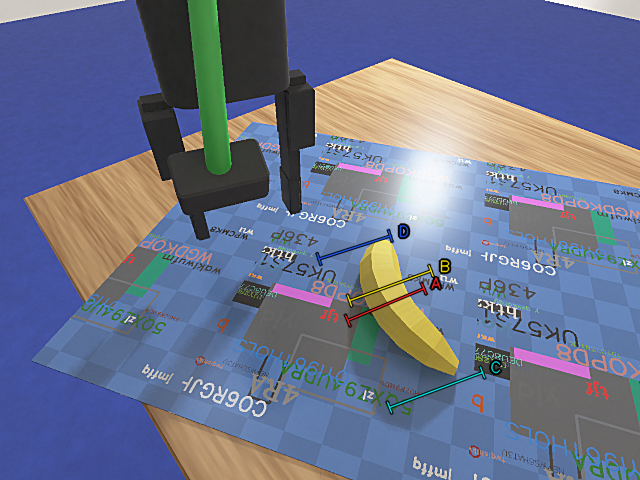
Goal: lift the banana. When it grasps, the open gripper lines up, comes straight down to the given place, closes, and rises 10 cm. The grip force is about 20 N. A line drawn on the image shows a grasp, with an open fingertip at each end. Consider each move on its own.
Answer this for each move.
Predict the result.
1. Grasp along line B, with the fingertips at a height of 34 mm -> The fingers miss it, and close on air.
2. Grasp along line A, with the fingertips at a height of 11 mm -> It's held firmly, and lifts cleanly.
